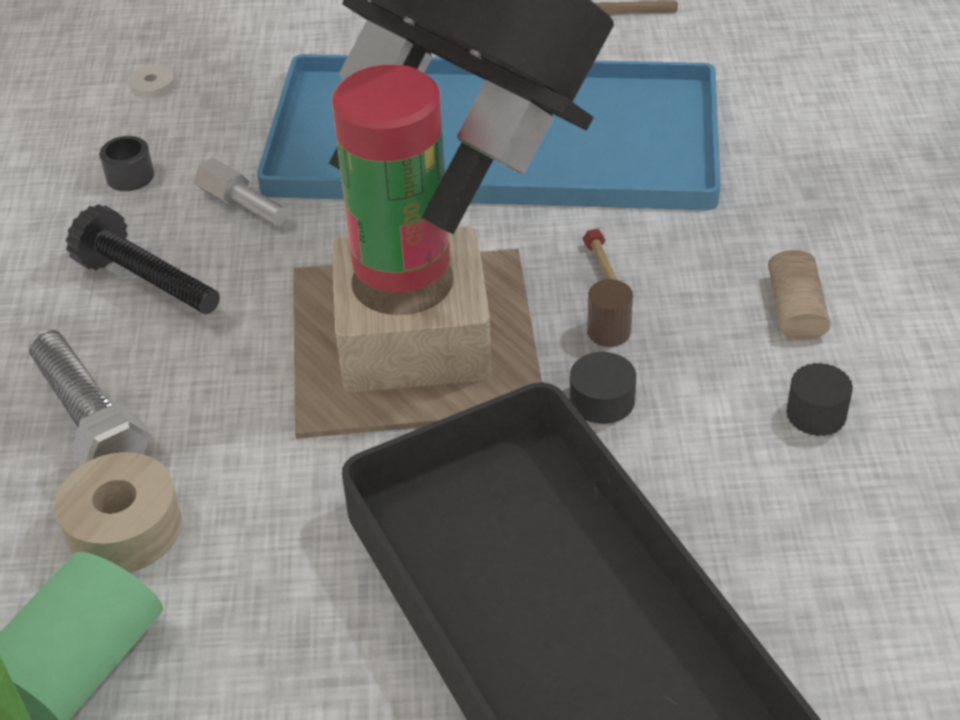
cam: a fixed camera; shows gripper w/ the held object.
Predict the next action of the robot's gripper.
It's lined up and straight, so guide it straight in.
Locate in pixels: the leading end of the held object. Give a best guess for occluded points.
(401, 262)
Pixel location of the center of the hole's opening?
(402, 280)
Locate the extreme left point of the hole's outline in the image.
(351, 284)
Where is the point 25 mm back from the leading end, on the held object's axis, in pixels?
(396, 214)
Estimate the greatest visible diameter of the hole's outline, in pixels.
102
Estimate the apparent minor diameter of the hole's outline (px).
68
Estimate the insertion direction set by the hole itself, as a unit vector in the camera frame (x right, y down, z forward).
[0.03, 0.71, 0.71]
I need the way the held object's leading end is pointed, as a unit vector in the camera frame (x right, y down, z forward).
[0.03, 0.71, 0.71]
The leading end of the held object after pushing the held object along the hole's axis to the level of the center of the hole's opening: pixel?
(402, 279)
